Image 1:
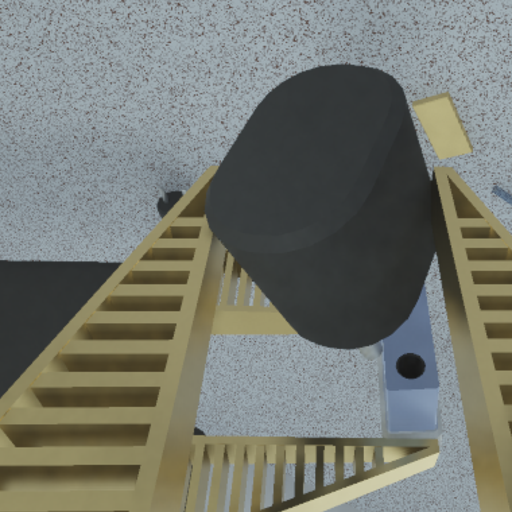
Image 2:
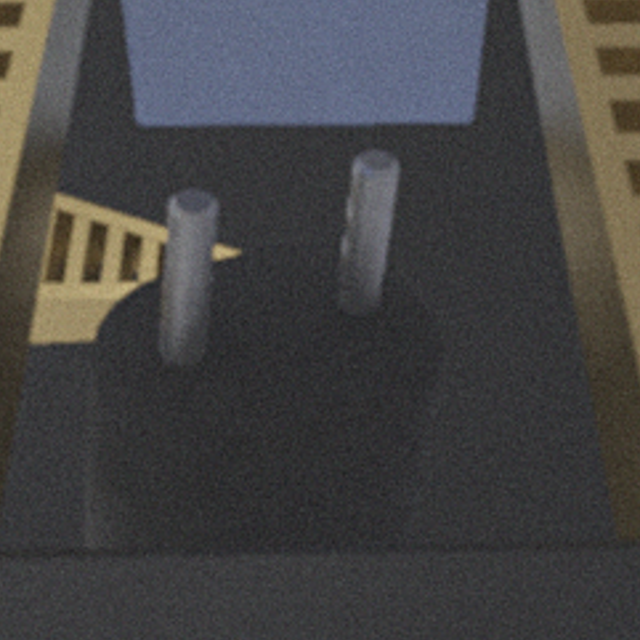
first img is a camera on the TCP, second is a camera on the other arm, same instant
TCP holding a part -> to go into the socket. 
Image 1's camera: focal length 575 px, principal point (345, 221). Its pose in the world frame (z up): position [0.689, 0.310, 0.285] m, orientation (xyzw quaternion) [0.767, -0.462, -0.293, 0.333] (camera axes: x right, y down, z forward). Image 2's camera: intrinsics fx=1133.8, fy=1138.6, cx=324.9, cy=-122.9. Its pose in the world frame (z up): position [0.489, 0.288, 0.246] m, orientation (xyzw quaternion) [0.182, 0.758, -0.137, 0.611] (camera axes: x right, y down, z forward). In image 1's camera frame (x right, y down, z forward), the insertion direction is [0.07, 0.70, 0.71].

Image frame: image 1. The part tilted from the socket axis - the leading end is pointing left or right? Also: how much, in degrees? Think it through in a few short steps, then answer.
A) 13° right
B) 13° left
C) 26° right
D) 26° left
Leading end at (388, 308)
30 mm back along its center line: (343, 221)
If it were straight, that would be at (385, 201)
The difference has a component of 41.5 px left
At about 6.06 px/mm, that's 41.5 / 6.06 = 6.8 mm
Its tail end leans asin(6.8 / 30) = 13° that way, so its leading end points right
=> A

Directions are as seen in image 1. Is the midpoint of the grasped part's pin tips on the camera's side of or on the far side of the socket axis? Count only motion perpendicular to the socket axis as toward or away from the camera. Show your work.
Image 1: leading end at (388, 308), socket at (406, 326)
Image 2: leading end at (289, 179), socket at (305, 80)
Let g be the gap along the axis, d the offset away from image 1's camera, and s the offset to the right in image 1
s ≈ -3.6 mm
In image 1 it looks 3.6 mm out along the axis: 0.56 g + 0.83 d + 0.02 s = 3.6
In image 2 it looks 9.1 mm out along the axis: 0.7 g - 0.05 d - 0.71 s = 9.1
Solving: g = 9.2 mm, d = -1.8 mm
=> Camera's side

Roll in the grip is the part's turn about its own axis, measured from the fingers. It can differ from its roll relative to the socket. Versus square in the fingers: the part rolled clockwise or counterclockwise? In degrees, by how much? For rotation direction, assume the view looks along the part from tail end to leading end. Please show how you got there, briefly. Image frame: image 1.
Across its leading end, its midline runs from (379, 306) to (398, 310)
Square in the fingers, that would run from (378, 310) to (398, 306)
So it's rolled about 24° clockwise
=> Clockwise, 24°

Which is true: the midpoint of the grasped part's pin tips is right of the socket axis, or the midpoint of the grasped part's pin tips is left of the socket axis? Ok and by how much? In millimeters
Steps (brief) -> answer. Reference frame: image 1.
Leading end at (388, 308), socket at (406, 326)
Gap along the axis ≈ 9.3 mm
Pushed straight in, it lands at (389, 333)
Its miss has a component of 16.7 px left
Scale that way ≈ 4.66 px/mm
Offset = 16.7 / 4.66 = 3.6 mm
=> Left, 3.6 mm

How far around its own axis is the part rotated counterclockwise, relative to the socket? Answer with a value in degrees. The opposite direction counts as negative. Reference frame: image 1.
-25

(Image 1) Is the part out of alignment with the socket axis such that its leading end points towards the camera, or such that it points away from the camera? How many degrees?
Away, 7°

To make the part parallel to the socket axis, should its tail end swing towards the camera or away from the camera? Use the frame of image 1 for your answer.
Away
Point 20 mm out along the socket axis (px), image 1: (406, 267)
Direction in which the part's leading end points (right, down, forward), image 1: [0.31, 0.59, 0.75]
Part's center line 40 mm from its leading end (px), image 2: (254, 493)
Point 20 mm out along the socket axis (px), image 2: (306, 221)
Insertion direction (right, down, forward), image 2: [0.01, -0.82, -0.58]
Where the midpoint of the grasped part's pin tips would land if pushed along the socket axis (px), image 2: (288, 110)

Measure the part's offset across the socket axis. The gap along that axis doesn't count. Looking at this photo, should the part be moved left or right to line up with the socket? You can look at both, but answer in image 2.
It should be moved right.

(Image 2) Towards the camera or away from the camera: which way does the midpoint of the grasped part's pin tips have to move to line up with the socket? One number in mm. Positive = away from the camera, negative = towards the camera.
3.7

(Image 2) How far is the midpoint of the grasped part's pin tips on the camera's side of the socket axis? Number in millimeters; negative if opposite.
3.7

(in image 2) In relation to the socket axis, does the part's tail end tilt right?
No

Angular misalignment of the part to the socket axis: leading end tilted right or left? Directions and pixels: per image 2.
Right
